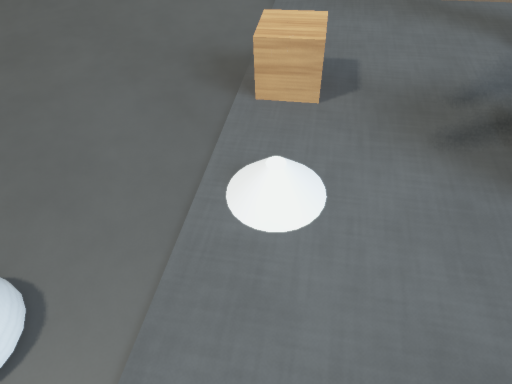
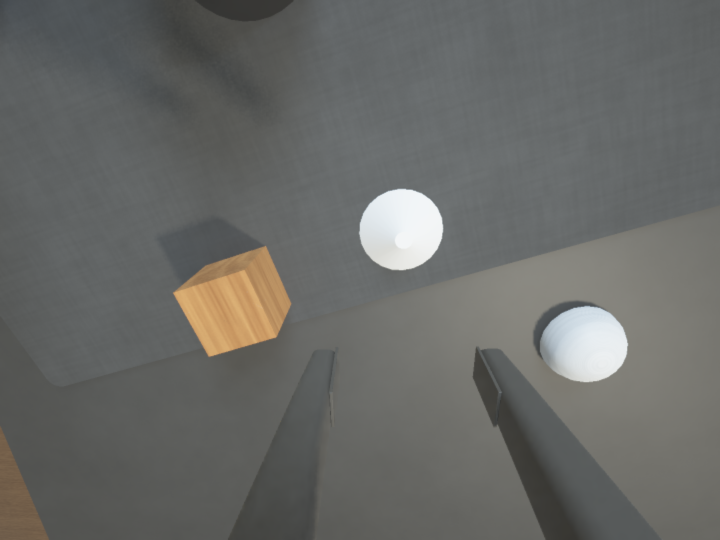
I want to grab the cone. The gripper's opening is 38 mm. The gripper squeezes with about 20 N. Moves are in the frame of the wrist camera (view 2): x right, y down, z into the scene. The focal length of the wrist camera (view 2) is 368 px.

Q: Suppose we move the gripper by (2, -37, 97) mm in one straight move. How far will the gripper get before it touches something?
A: All the way

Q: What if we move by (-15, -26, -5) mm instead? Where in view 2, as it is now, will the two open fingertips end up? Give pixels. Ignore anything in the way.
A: (284, 269) and (425, 267)
